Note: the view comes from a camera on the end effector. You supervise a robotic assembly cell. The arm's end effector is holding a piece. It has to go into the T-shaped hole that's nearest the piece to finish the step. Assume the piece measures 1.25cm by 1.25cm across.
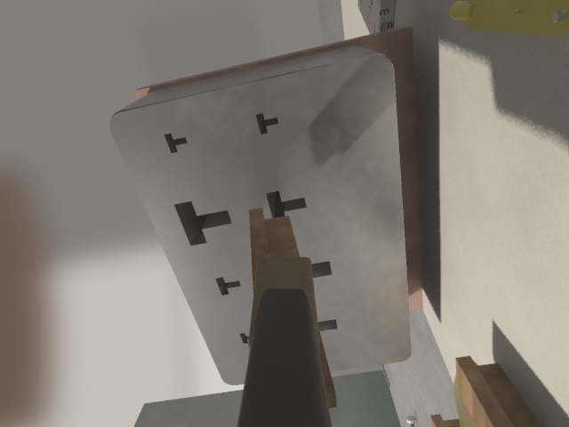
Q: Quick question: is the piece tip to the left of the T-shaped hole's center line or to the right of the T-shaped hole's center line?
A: Left
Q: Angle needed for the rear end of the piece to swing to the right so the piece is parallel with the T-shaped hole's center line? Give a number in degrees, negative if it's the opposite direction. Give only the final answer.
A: -6
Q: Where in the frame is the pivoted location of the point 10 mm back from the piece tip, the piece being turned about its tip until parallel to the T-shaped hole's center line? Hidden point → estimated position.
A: [269, 240]
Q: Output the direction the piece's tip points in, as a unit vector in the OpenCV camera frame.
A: [-0.11, -0.45, 0.88]
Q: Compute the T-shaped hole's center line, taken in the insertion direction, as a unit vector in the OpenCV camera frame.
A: [0.00, -0.48, 0.88]
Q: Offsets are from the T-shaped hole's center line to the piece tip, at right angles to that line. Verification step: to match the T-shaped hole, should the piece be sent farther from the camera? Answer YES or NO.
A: NO
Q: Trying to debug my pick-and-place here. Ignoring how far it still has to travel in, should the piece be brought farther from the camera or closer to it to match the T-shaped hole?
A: Closer
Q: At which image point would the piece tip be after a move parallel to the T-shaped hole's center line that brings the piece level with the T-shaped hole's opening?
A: [271, 208]
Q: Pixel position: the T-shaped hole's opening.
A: [287, 205]
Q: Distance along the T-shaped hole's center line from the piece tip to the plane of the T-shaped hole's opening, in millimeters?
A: 10.4 mm
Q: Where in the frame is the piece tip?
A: [270, 223]
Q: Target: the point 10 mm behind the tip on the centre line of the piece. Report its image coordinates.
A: [273, 239]
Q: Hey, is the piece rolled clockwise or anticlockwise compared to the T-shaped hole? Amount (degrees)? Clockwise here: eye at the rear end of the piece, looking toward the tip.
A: 5 degrees clockwise
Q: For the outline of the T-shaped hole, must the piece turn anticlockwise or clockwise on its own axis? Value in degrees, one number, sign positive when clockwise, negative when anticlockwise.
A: -5
